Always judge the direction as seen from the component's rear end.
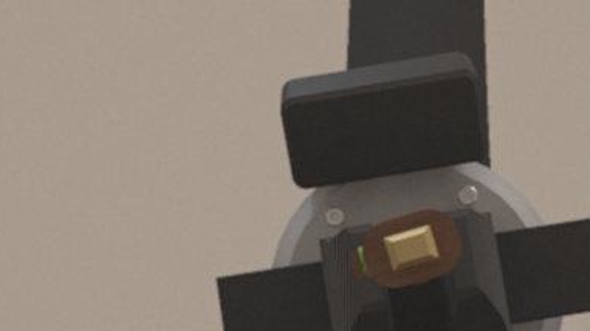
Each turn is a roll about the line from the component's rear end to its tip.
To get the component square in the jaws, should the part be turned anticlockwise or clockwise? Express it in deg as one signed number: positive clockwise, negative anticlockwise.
-7
